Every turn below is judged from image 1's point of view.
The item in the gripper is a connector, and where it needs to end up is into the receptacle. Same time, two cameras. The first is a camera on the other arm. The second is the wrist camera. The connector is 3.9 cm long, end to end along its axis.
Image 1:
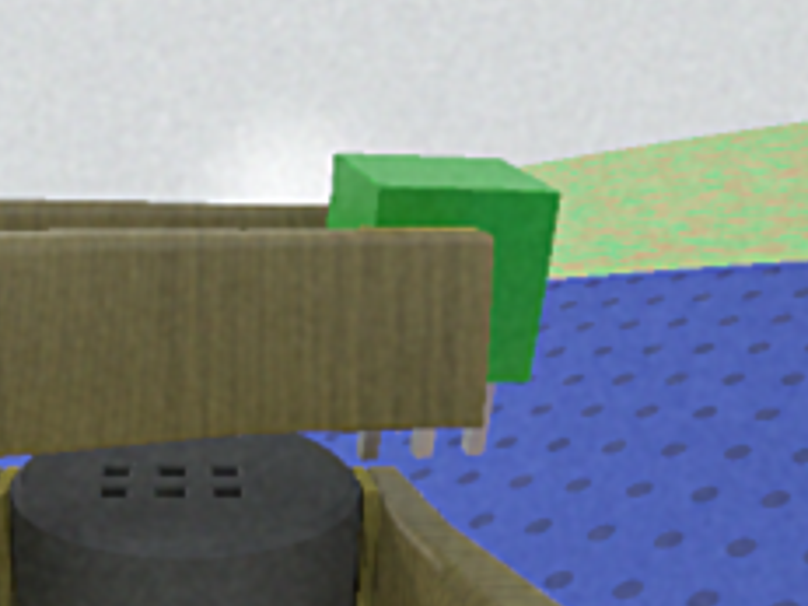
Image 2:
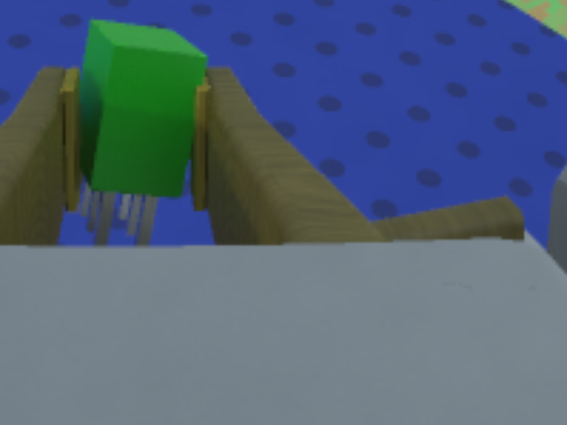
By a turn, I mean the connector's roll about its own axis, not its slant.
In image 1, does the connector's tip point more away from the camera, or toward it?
away
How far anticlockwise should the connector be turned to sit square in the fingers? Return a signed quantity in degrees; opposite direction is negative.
-12
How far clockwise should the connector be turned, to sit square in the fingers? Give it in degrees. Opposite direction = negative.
12
